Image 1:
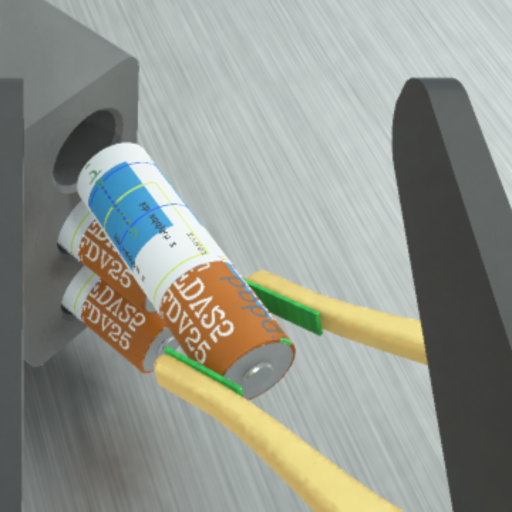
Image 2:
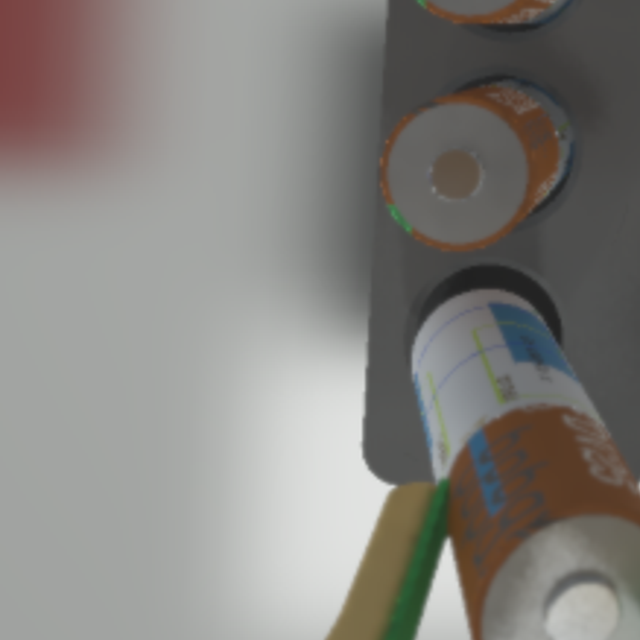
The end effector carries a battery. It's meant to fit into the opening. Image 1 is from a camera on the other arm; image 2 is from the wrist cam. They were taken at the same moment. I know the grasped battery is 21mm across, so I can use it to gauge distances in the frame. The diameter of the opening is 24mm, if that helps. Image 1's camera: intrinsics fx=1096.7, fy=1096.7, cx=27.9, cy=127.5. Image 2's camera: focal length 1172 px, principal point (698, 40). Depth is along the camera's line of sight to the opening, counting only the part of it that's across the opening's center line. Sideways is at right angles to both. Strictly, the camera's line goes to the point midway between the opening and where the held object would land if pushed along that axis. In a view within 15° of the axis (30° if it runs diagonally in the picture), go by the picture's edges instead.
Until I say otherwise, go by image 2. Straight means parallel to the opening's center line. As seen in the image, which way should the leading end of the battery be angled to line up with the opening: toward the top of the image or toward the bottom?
bottom
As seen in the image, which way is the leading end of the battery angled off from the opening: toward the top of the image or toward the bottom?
top
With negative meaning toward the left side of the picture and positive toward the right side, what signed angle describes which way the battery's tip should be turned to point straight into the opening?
+19°
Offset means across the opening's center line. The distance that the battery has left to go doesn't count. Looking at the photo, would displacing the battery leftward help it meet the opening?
Yes
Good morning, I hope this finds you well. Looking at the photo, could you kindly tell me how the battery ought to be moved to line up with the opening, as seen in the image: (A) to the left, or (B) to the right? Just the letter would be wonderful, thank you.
A
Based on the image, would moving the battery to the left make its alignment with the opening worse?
No
